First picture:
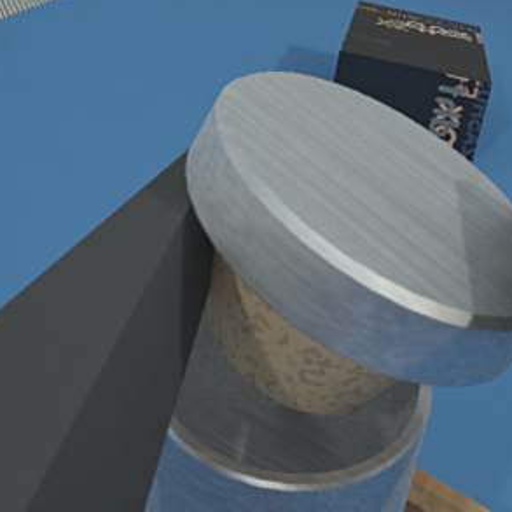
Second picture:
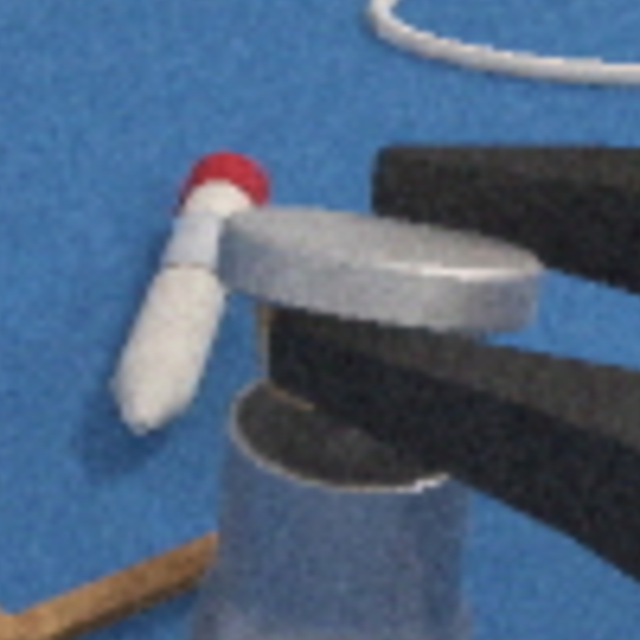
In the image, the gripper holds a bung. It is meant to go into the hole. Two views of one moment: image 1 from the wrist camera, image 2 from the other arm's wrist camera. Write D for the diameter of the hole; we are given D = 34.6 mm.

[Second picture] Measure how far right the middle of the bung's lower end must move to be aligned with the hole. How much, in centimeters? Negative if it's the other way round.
0.03
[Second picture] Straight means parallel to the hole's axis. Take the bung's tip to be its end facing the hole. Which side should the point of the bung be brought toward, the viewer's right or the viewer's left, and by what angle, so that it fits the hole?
The viewer's right, 4°
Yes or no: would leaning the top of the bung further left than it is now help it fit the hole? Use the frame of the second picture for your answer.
yes
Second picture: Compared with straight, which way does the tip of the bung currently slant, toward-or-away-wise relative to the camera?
Toward the camera
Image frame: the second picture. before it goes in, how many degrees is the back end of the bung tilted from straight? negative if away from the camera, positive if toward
-18°
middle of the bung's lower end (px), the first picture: [296, 329]
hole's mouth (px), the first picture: [291, 358]
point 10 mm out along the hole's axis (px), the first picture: [305, 293]
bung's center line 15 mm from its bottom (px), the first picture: [352, 239]
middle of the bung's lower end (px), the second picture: [352, 399]
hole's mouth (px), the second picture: [351, 422]
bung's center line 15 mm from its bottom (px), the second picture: [369, 303]
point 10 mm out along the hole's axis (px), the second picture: [357, 366]
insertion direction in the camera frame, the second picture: [0.04, 0.86, 0.51]
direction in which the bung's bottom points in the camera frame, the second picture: [-0.11, 0.96, 0.24]
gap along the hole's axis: 0.42 cm
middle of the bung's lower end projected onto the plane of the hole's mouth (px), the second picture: [349, 422]
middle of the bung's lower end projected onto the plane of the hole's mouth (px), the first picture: [290, 356]
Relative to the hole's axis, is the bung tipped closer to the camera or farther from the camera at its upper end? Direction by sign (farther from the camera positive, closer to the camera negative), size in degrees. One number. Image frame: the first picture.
2
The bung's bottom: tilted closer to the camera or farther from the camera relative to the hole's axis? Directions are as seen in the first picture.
closer
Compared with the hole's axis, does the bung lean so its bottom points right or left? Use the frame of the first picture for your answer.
left
